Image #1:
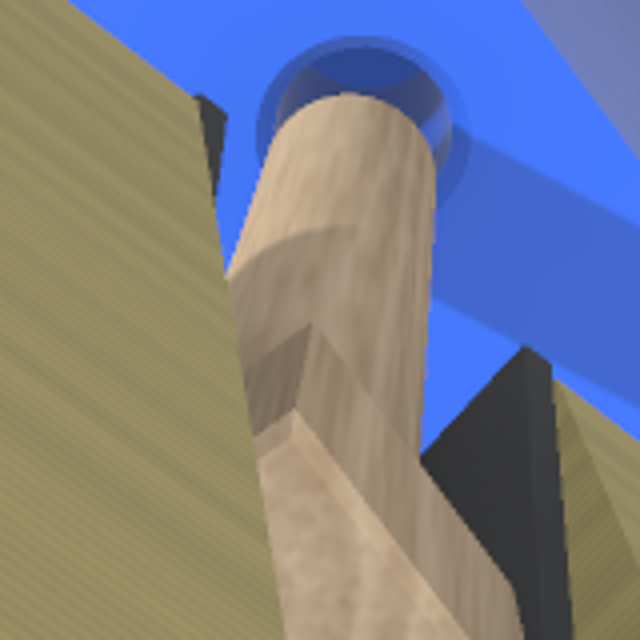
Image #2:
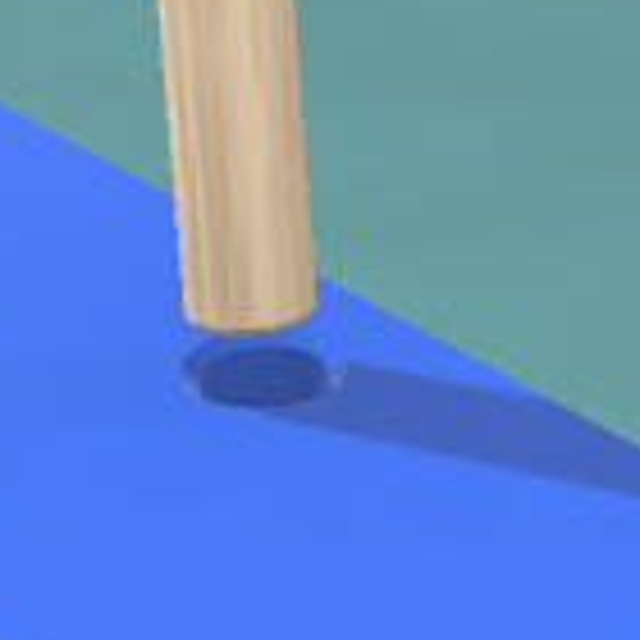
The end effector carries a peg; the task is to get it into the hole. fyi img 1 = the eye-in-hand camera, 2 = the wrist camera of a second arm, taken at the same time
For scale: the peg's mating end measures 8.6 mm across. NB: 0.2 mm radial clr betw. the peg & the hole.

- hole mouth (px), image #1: (363, 138)

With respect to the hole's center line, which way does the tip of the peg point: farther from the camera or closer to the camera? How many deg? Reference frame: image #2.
closer, 11 deg

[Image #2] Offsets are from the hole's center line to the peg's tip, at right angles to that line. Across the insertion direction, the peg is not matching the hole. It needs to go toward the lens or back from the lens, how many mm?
Back from the lens, 0.6 mm.
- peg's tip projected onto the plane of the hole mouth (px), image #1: (351, 149)
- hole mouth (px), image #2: (263, 366)
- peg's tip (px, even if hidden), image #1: (350, 178)
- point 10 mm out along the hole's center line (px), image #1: (360, 213)
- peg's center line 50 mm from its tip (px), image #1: (302, 427)
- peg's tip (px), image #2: (251, 318)
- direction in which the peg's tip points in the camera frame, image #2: [0.08, 0.94, 0.33]
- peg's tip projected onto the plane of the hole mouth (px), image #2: (254, 372)
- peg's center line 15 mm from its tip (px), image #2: (233, 93)
